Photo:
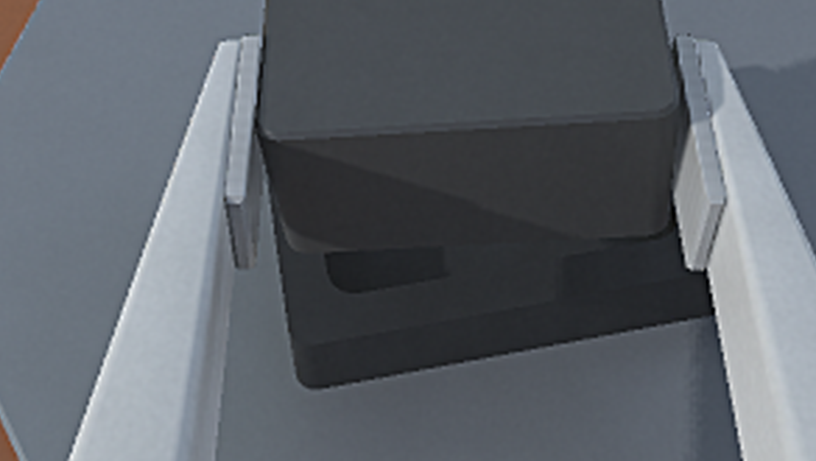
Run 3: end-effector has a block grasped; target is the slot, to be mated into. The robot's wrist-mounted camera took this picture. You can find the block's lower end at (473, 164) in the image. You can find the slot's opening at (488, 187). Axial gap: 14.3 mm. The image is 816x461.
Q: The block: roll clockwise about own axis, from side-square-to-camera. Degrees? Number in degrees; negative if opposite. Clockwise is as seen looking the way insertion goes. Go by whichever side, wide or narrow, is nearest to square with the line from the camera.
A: 2
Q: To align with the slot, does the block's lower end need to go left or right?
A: Right
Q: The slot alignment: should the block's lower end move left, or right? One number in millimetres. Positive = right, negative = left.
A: 1.9
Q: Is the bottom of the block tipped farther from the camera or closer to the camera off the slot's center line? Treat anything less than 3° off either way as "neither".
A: neither
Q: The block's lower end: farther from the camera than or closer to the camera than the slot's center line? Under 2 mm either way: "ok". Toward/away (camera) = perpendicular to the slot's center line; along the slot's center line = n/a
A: Closer
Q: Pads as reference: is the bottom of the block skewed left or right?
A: Right
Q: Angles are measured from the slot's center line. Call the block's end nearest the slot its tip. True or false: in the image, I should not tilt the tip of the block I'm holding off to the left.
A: False
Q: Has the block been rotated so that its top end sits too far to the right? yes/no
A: no
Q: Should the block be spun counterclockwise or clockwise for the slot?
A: Counterclockwise
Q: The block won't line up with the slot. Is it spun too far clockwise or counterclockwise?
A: It's spun 11° too far clockwise.
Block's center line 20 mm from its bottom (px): (462, 50)
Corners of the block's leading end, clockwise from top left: (300, 103), (641, 82), (666, 232), (290, 252)
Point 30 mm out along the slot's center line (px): (494, 26)
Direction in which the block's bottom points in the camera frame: [0.09, 0.70, 0.71]
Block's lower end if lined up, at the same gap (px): (491, 115)
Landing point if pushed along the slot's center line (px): (471, 234)
